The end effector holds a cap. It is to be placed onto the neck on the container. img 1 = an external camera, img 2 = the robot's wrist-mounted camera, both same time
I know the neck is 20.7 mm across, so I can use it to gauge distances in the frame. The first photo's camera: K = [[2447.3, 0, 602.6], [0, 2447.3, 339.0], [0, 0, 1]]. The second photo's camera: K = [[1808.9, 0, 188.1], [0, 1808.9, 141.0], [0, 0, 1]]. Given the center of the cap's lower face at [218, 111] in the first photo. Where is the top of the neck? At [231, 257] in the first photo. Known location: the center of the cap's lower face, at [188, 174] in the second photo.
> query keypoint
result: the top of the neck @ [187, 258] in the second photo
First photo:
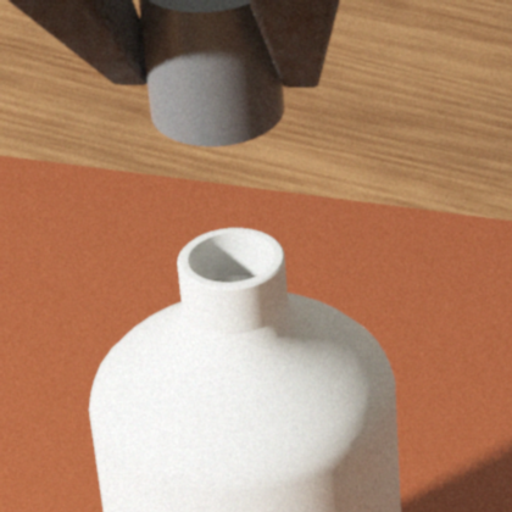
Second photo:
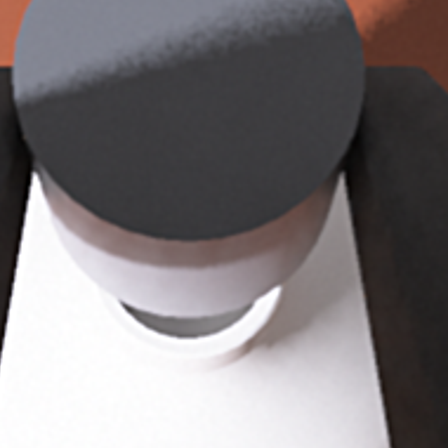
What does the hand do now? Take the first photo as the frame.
It's lined up and straight, so guide it straight on.
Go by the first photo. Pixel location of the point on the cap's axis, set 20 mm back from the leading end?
[209, 18]
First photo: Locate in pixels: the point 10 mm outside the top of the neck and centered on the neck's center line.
[227, 215]
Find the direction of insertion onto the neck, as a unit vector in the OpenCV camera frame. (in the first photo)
[-0.02, 0.80, 0.60]
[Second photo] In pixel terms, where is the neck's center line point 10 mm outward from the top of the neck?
[187, 236]
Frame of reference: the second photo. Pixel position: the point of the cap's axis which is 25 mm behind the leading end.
[188, 84]
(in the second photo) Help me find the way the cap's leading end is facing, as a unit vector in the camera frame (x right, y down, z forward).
[0.00, 0.28, 0.96]
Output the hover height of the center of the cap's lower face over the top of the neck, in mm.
33 mm
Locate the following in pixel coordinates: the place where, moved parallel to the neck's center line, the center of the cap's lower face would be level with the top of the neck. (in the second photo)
[188, 259]
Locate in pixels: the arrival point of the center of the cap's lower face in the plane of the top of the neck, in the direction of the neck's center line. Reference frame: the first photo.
[231, 257]
